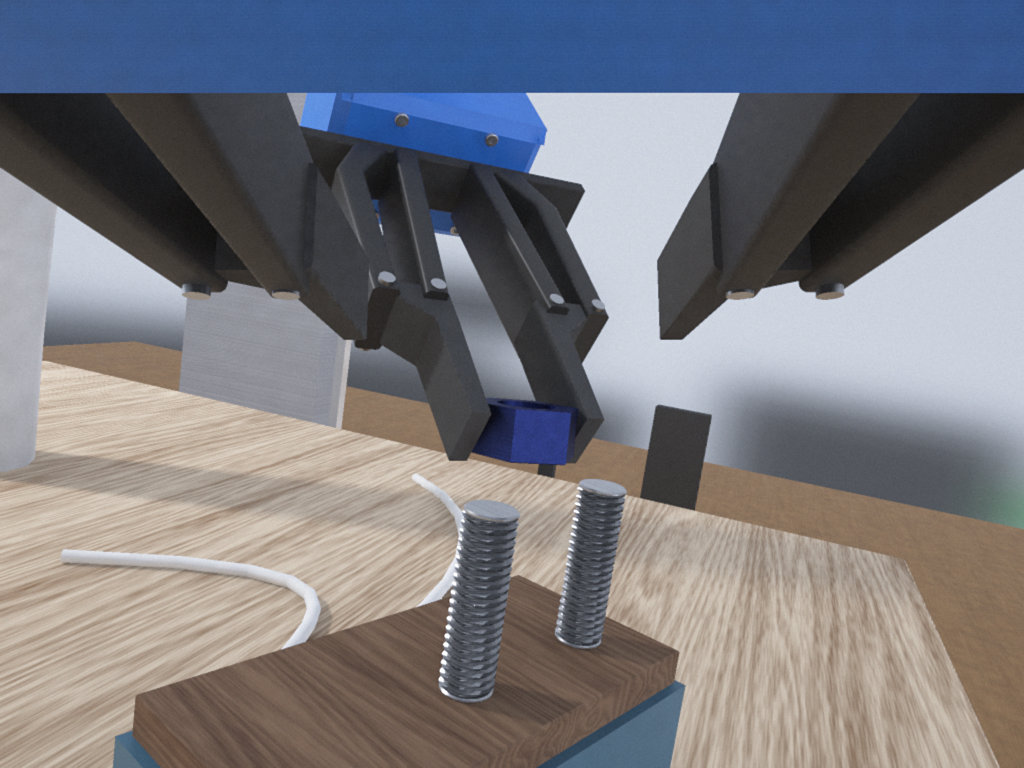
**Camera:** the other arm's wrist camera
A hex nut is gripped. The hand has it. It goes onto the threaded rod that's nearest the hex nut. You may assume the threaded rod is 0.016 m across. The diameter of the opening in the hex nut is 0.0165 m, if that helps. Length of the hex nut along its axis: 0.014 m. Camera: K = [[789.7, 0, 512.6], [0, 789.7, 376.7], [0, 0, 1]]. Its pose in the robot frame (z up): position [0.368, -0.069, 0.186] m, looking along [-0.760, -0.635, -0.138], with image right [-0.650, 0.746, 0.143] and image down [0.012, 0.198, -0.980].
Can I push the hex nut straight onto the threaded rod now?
Not yet. Tilt the hex nut's back end 2.4° right and 4.4° closer to the camera, pivoting on its bottom. Shift the hex nut 6 mm left. Then push it straight on.

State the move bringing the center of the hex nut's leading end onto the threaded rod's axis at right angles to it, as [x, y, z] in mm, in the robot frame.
[4.0, -4.4, 0.0]

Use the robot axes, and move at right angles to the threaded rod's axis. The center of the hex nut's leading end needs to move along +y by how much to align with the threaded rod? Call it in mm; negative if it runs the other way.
-4

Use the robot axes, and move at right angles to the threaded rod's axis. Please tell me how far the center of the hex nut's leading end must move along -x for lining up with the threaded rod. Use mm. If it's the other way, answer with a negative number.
-4

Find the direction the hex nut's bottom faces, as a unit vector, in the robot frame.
[0.03, 0.08, -1.00]

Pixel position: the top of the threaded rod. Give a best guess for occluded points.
[491, 508]

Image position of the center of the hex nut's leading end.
[522, 455]

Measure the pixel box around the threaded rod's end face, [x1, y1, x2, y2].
[465, 499, 518, 517]

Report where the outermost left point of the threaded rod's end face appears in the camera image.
[465, 504]

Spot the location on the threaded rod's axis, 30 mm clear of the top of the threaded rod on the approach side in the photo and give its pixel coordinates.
[507, 400]

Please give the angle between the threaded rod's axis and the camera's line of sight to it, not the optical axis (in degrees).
72.5

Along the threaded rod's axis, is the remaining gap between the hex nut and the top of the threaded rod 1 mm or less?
no

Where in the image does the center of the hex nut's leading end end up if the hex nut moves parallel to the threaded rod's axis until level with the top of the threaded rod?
[513, 511]
